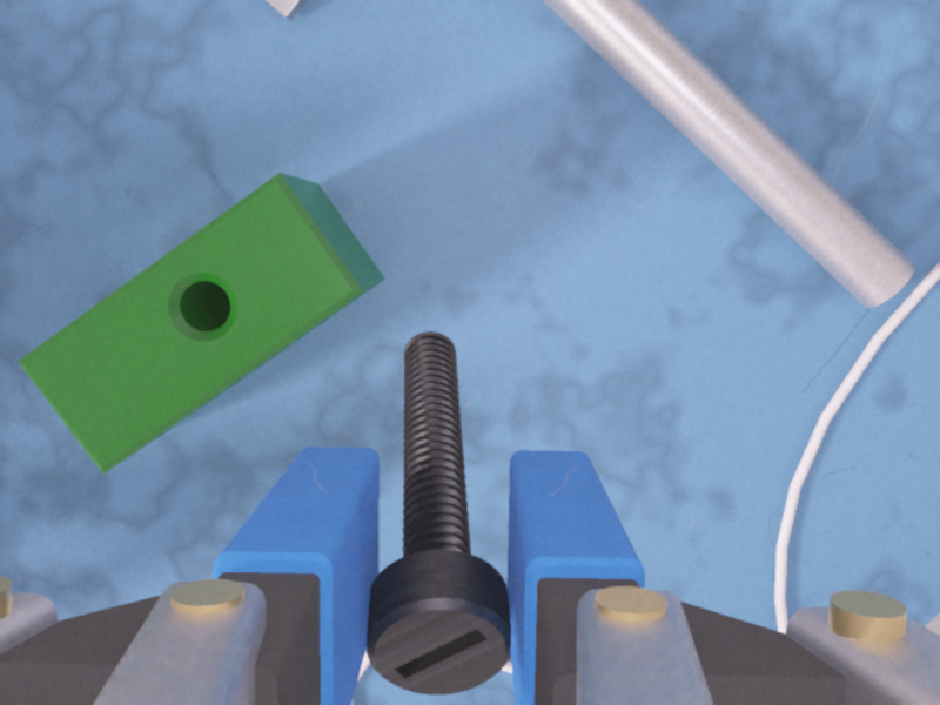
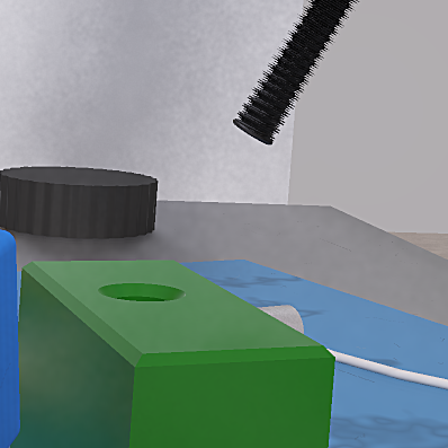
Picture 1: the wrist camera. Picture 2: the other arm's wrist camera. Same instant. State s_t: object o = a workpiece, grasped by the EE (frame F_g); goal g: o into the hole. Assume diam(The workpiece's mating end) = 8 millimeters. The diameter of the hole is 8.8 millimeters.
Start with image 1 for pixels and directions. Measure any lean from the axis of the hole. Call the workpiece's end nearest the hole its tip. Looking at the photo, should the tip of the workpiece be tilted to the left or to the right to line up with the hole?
To the right.
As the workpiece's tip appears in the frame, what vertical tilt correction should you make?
Tip tilted down
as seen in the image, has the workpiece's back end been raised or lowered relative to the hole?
it's been lowered.
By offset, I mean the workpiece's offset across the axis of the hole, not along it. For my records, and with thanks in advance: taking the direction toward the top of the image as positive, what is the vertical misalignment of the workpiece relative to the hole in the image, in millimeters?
-5.1 mm
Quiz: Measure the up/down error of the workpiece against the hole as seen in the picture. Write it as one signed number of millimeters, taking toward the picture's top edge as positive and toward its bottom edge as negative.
-5.1 mm
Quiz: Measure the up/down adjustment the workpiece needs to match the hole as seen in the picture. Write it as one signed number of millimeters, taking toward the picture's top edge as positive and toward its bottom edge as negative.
+5.1 mm
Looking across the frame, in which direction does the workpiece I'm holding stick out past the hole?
To the right.
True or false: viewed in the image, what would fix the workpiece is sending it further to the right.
False
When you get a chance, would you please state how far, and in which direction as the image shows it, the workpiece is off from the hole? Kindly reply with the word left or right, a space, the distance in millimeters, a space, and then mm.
right 39.8 mm
